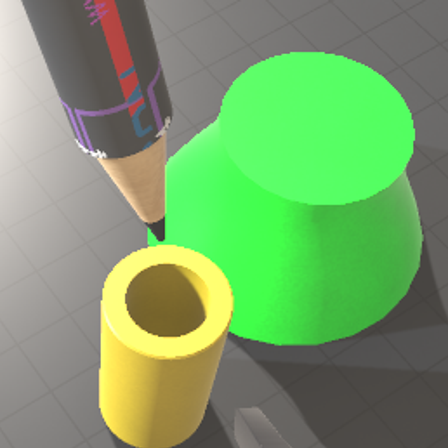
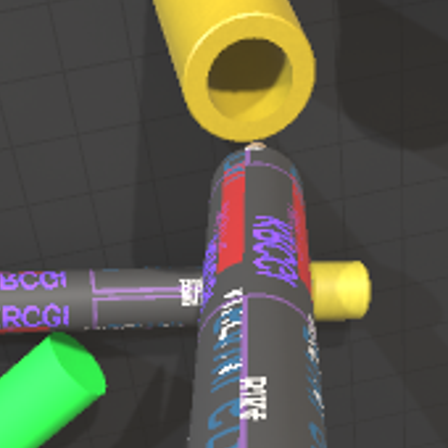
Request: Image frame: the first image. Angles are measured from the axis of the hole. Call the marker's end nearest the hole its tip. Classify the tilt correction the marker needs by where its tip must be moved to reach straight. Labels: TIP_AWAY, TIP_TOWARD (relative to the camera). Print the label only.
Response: TIP_AWAY

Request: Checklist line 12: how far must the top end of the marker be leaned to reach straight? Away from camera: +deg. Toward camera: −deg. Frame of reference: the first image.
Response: -4°

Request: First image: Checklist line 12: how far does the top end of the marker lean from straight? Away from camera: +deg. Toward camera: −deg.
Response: 4°

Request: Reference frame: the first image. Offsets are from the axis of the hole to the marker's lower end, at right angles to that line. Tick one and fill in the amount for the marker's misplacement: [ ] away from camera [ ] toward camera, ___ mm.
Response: Toward camera, 1.7 mm

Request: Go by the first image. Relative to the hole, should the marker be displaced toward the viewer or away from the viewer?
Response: Away from the viewer

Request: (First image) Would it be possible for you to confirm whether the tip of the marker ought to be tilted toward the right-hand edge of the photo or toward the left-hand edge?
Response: It ought to be tilted toward the left-hand edge.

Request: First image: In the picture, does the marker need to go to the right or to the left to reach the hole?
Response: It needs to go to the right.
